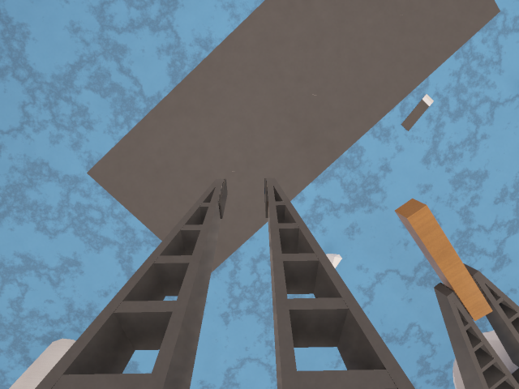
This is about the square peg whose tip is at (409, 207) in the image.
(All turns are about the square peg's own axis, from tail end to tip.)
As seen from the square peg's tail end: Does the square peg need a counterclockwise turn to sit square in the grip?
no

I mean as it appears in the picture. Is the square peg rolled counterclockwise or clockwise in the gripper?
clockwise
